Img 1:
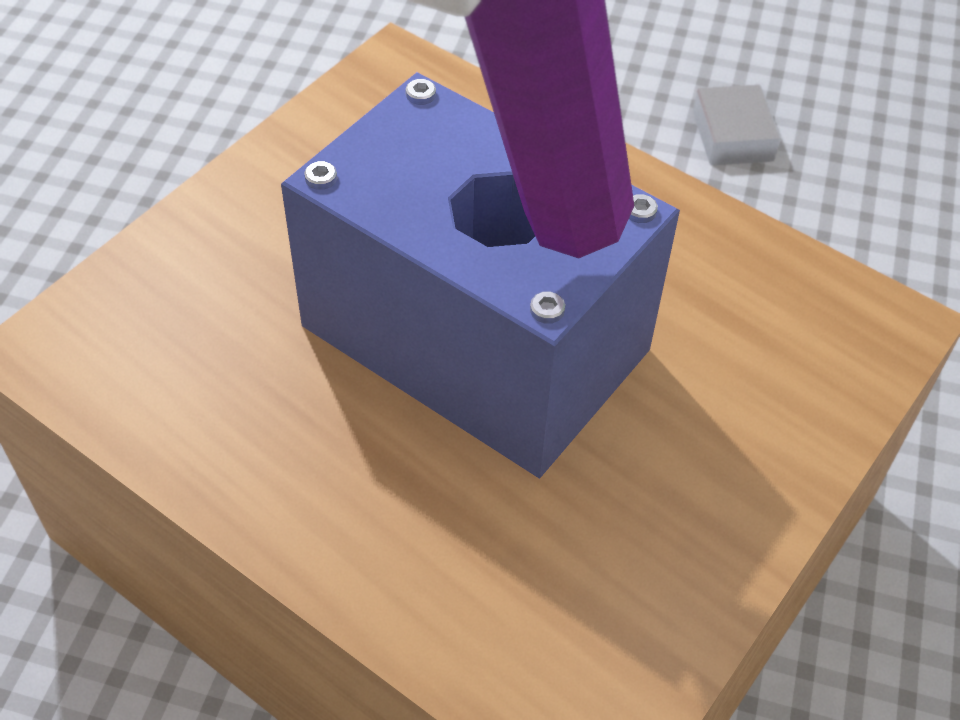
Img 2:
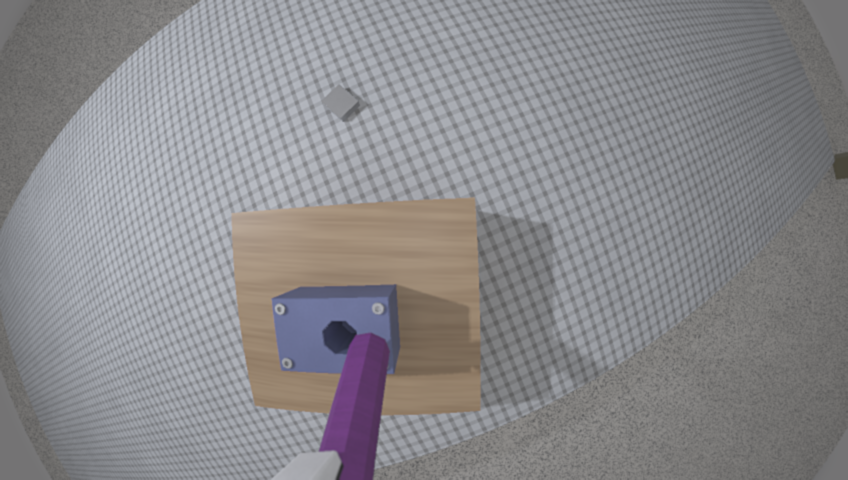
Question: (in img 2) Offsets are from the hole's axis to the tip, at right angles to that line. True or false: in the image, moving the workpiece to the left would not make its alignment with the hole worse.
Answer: True

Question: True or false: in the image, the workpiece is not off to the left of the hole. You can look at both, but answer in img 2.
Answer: True

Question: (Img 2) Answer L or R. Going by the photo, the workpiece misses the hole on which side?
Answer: R

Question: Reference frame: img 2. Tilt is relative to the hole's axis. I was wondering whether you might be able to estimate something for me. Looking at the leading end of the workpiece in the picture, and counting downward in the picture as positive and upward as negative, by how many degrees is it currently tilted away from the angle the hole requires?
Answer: -19°
